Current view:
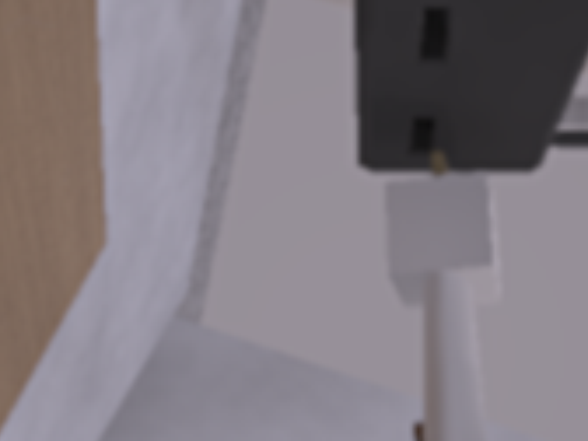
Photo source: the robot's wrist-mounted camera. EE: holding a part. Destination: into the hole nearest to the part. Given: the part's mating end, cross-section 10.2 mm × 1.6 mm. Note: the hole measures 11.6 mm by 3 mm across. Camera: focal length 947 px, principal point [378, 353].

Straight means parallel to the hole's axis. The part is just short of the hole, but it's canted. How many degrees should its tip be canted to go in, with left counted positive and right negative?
-2°
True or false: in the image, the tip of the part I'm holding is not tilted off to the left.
False
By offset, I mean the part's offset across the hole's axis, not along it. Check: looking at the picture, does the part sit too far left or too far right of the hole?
Too far right
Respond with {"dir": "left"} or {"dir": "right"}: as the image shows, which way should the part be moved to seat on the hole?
{"dir": "left"}
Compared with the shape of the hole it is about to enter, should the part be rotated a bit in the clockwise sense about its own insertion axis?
Yes
